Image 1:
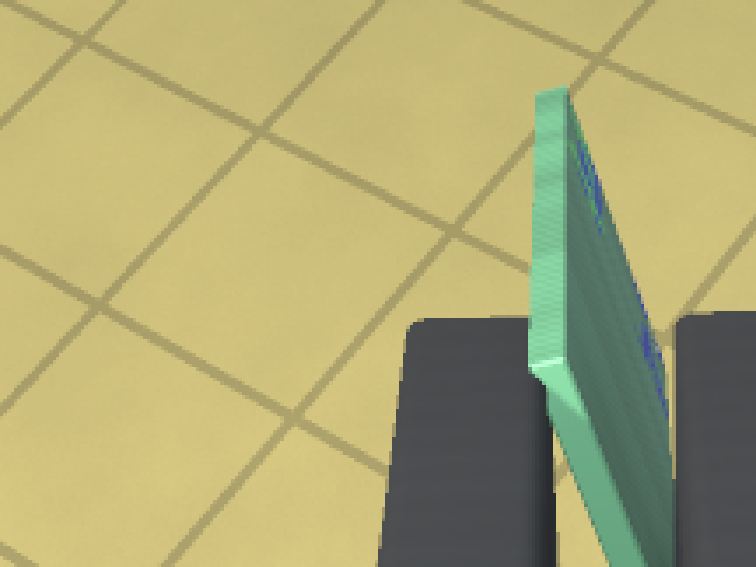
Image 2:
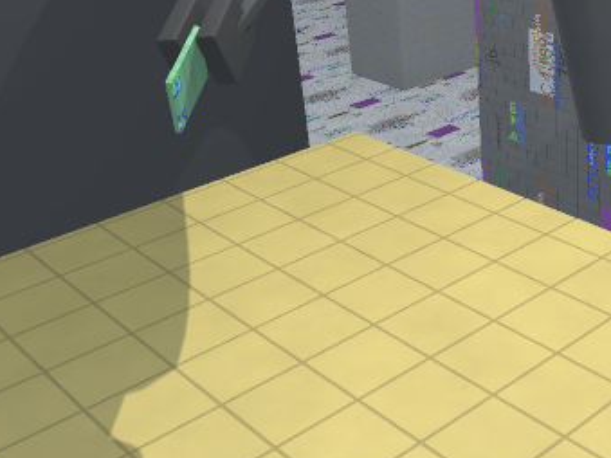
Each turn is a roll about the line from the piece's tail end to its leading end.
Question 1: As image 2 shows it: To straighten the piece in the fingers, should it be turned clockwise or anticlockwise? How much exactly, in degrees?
15.8° anticlockwise

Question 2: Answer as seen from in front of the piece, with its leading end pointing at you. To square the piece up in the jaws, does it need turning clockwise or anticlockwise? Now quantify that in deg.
15.8° anticlockwise

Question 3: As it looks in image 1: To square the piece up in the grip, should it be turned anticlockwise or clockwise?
Clockwise

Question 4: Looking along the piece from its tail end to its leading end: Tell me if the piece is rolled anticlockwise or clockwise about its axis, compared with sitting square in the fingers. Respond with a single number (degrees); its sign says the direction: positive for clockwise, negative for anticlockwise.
-15.8
